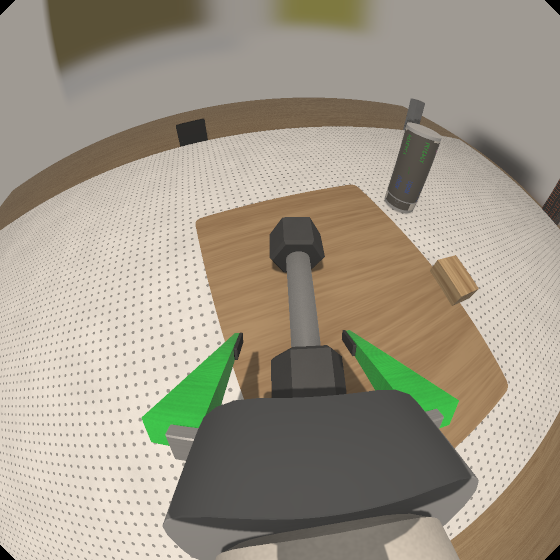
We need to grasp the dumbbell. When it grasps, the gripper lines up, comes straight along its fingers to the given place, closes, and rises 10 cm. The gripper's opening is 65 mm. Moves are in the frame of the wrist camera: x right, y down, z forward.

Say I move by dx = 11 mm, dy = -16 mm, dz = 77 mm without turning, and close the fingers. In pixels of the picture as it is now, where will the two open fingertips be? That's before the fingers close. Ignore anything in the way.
[266, 302] and [332, 301]

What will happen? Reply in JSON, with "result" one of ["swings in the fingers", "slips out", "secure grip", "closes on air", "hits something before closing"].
{"result": "secure grip"}
